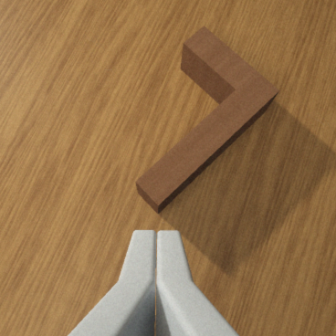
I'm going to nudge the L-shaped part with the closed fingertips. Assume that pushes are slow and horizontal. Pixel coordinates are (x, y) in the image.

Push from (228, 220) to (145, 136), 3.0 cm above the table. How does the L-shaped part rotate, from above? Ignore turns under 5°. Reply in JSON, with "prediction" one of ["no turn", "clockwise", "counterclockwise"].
{"prediction": "clockwise"}
